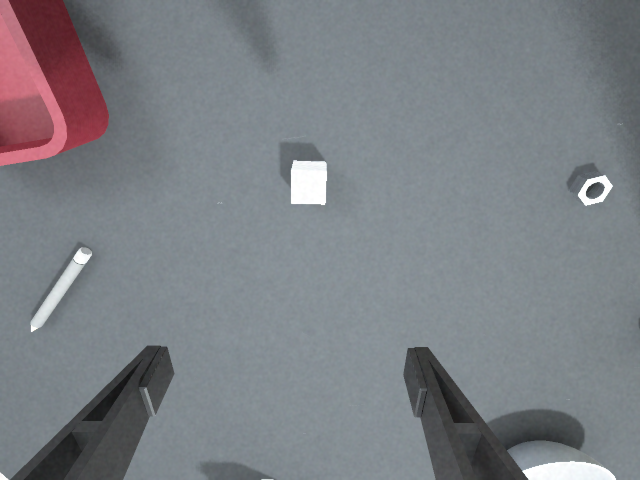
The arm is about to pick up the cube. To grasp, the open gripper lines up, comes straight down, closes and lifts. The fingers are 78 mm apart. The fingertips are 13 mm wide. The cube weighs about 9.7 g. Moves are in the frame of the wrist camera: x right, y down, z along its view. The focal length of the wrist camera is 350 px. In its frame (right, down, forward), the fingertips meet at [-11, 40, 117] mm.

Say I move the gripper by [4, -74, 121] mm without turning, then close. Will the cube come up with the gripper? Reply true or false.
true

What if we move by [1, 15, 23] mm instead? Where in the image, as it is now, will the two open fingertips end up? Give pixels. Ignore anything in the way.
[199, 379] and [394, 380]

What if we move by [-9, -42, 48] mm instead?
[194, 236] and [360, 237]

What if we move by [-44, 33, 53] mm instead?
[126, 390] and [287, 391]

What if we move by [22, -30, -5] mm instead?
[233, 272] and [478, 273]
